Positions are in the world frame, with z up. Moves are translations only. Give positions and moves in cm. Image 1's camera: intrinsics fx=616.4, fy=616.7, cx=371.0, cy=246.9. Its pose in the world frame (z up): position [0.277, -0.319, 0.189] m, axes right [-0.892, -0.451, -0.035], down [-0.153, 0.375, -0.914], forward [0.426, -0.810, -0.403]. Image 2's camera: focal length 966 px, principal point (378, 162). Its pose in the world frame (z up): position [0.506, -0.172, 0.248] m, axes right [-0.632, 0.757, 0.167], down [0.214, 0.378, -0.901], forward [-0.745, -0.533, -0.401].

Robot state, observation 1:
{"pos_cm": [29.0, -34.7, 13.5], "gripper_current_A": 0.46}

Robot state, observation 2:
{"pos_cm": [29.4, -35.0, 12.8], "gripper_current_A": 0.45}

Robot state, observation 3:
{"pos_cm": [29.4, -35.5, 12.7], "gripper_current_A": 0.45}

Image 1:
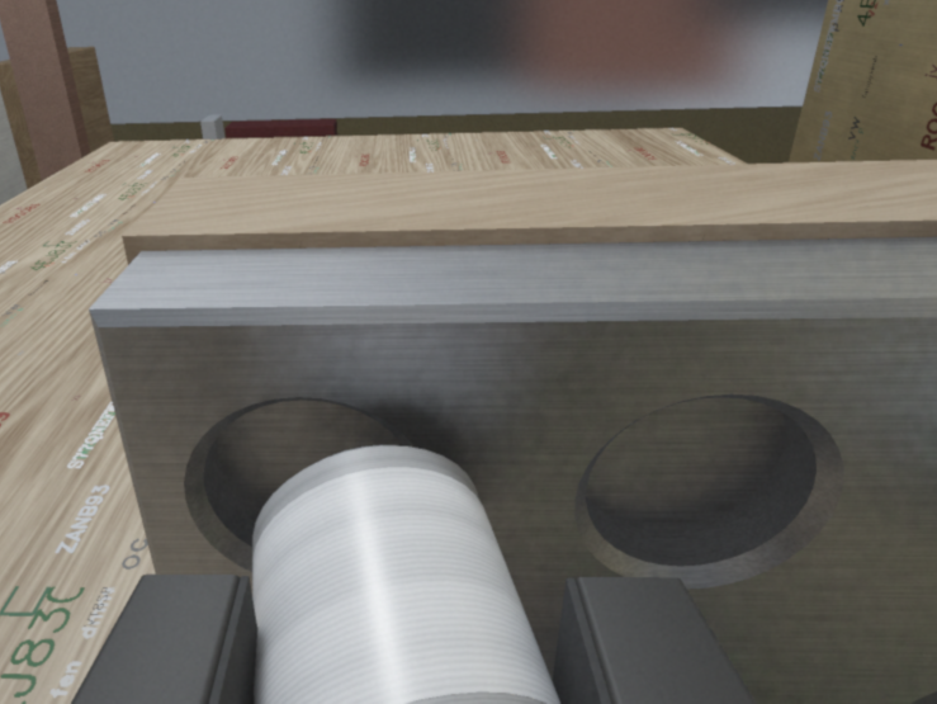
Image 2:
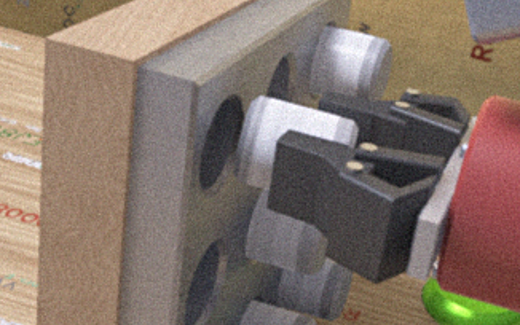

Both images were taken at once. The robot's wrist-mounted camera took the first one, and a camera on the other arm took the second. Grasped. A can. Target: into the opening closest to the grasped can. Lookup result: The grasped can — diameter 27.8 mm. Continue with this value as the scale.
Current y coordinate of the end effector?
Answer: -35.5 cm
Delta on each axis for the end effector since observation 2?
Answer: [0.0, -0.5, -0.1]
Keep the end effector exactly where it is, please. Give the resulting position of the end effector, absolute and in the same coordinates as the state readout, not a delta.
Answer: [29.4, -35.5, 12.7]
